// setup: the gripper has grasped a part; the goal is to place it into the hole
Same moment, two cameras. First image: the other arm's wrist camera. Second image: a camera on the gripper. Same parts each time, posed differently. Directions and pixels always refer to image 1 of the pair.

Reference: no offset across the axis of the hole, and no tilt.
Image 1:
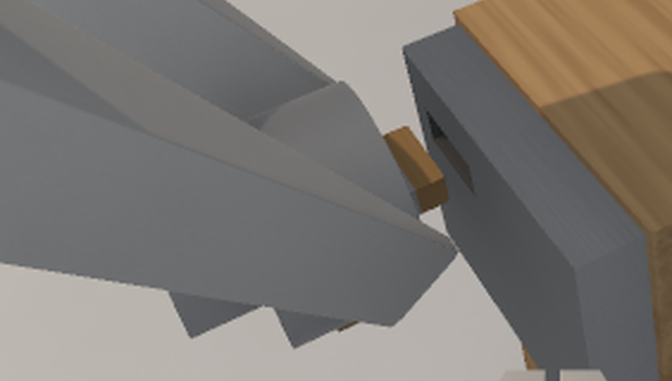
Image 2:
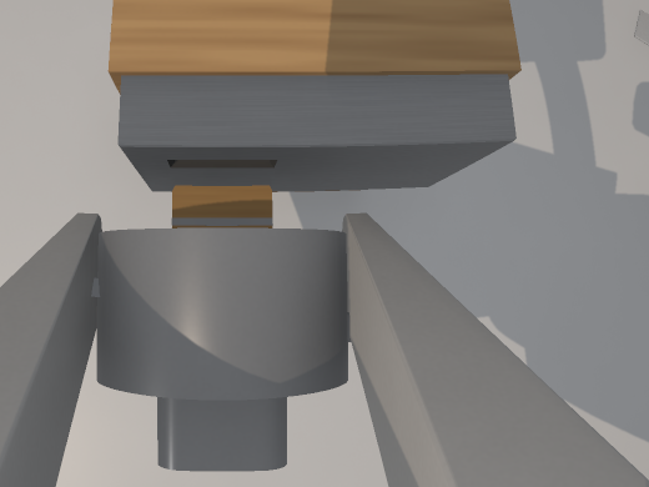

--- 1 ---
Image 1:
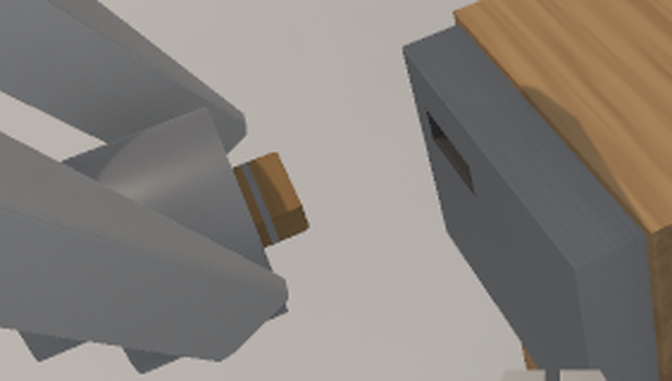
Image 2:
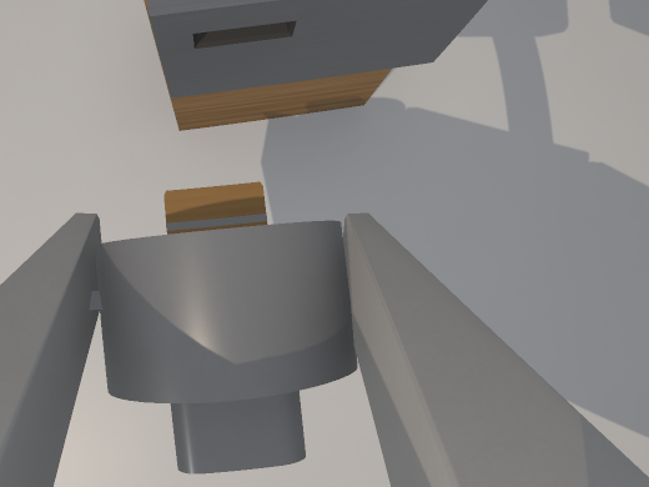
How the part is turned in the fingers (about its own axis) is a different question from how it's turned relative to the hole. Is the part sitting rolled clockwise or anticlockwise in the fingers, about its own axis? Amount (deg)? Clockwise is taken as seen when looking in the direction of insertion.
0°
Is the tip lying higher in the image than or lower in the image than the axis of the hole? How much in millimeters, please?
higher, 5.1 mm
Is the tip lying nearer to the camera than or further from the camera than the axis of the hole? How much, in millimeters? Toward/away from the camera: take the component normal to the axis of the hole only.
further, 7.9 mm
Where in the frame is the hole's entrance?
(450,152)
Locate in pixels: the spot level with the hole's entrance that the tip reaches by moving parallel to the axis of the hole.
(430,130)

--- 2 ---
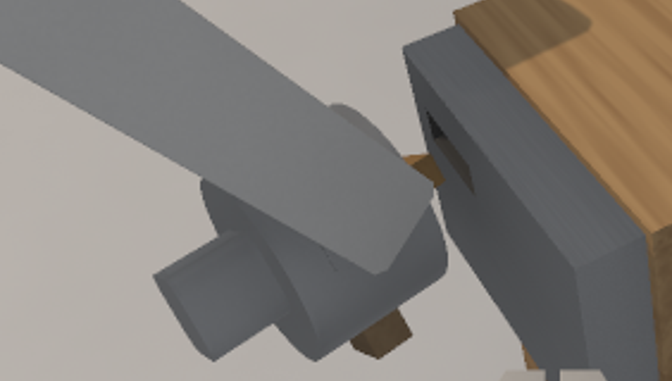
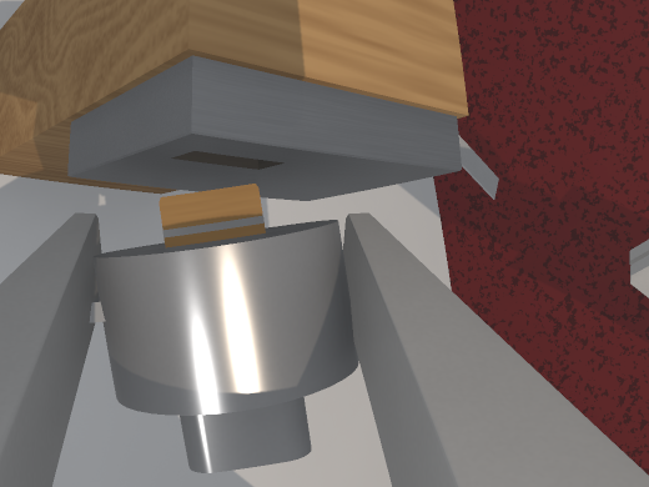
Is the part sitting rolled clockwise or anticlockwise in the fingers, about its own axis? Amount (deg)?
clockwise, 1°
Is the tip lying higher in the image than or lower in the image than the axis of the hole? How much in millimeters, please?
lower, 0.5 mm
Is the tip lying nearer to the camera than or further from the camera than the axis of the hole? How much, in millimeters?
further, 3.6 mm
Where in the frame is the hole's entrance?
(450,152)
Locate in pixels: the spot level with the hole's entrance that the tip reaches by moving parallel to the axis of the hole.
(447,156)
